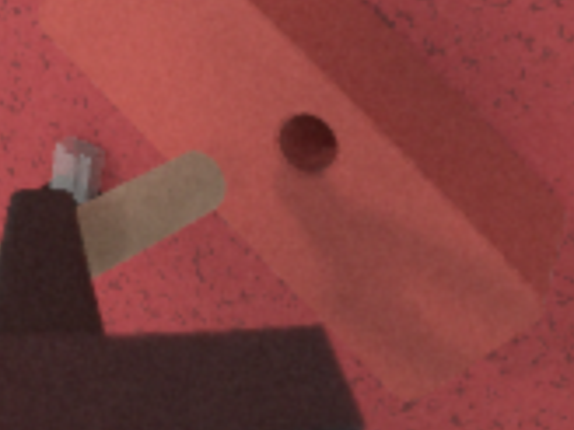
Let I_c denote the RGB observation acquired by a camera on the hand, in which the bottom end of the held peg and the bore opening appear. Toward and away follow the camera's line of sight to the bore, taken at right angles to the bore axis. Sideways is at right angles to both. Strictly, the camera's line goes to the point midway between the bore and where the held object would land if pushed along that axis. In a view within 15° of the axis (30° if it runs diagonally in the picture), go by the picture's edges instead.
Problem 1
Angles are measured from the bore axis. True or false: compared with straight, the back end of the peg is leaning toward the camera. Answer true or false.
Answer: false
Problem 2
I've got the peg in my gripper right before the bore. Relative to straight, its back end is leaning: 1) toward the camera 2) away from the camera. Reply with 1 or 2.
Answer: 2
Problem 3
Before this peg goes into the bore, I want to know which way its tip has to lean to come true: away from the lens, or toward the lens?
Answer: Away from the lens
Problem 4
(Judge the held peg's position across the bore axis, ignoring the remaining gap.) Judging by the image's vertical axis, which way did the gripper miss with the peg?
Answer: Up
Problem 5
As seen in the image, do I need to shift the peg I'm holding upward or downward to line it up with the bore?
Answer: downward
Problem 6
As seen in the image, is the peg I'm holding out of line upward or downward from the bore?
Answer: upward
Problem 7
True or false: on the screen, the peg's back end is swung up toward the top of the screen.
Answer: True
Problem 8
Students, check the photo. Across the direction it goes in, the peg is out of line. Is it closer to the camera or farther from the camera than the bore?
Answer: Farther
